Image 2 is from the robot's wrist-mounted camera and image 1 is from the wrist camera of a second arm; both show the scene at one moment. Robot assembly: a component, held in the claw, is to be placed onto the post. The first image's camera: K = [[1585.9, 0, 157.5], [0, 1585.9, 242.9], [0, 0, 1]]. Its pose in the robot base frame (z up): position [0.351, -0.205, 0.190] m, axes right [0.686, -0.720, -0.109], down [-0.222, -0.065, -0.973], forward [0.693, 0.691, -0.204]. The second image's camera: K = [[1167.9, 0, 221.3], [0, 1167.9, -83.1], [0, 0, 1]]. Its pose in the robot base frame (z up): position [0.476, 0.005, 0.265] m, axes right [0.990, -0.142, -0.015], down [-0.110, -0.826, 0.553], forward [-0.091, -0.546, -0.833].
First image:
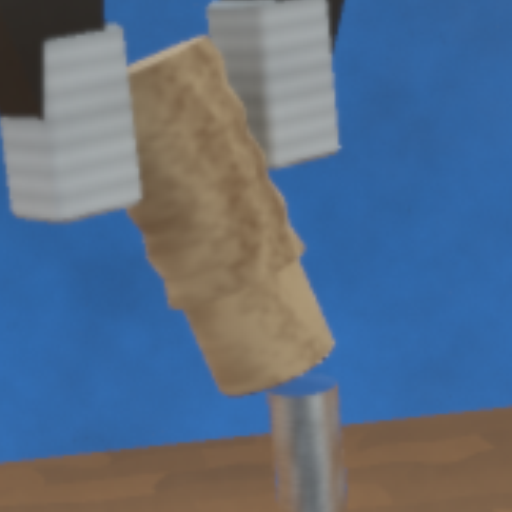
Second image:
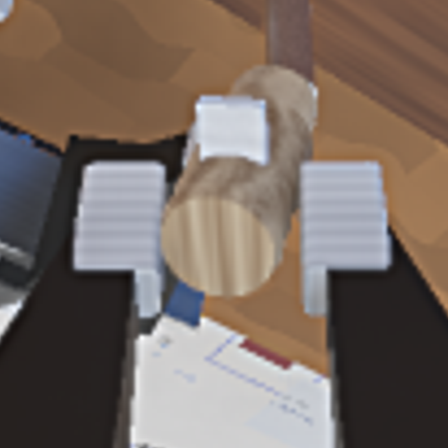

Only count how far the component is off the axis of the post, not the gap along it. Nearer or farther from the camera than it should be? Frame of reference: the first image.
nearer

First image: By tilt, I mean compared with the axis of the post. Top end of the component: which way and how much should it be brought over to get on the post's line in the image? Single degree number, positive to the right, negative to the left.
18°

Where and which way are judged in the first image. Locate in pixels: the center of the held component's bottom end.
(277, 368)

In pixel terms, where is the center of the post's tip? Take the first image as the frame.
(301, 385)

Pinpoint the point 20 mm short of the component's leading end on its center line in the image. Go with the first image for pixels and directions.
(196, 185)

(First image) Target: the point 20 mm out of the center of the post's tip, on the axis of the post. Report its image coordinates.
(283, 189)

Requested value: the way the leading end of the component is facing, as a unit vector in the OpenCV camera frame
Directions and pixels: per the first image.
[0.41, 0.90, 0.16]

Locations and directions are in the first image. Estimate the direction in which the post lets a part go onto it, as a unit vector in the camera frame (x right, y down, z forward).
[0.11, 0.97, 0.20]

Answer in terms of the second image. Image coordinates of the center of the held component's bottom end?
(273, 104)

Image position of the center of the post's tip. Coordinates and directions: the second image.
(291, 95)

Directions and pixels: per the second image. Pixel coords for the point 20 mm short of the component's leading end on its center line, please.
(242, 184)

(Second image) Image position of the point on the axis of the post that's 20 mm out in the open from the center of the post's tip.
(296, 202)

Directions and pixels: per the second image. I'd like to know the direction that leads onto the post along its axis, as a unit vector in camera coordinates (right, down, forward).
[0.01, -0.55, 0.83]

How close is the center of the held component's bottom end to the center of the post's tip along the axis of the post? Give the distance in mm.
2 mm

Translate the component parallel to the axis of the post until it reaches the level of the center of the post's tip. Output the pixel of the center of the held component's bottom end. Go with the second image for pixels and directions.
(273, 92)

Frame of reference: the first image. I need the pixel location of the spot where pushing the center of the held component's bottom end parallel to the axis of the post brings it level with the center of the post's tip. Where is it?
(279, 390)
